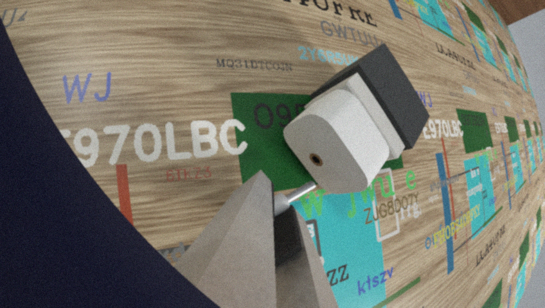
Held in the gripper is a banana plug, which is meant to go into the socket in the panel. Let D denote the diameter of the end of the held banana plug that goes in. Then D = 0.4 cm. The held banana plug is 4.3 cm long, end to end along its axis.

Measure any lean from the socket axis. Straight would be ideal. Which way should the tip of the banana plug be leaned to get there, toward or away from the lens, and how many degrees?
Toward the lens, 6°
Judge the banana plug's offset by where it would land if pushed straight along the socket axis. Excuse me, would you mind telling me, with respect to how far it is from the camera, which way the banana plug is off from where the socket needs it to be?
Too far from the camera
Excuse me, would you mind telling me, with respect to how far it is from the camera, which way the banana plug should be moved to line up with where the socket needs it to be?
Nearer the camera
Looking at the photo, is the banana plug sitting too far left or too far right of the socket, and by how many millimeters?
Too far right, 6.9 mm
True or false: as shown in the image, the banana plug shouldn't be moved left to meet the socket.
False
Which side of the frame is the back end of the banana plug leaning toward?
Left
